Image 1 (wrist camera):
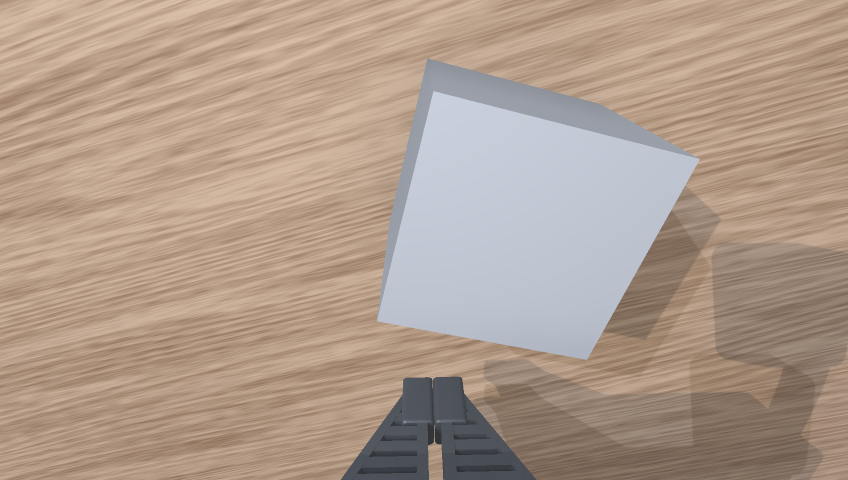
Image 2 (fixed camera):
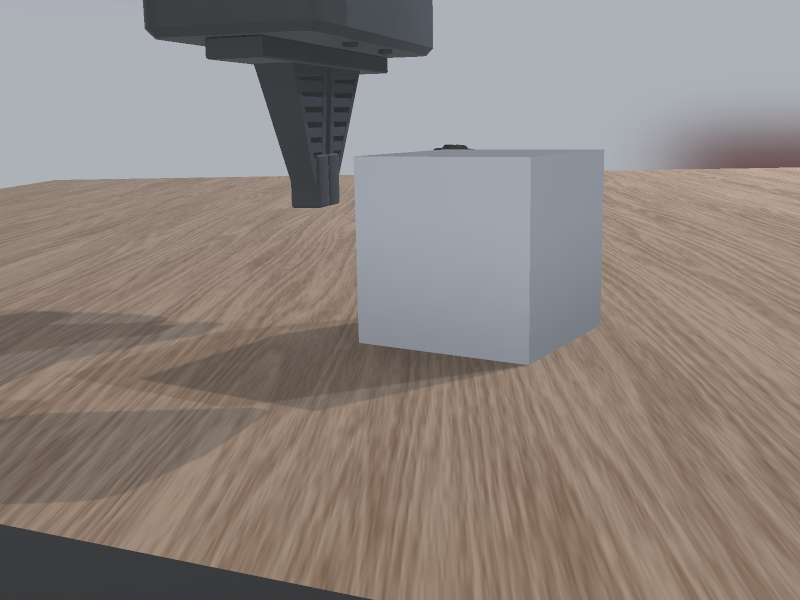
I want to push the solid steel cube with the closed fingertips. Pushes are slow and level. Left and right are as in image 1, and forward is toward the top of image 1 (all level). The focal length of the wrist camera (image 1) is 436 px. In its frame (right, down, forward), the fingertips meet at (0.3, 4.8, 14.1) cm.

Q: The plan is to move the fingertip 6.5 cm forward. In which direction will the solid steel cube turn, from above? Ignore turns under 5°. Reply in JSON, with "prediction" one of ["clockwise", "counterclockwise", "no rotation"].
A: {"prediction": "clockwise"}
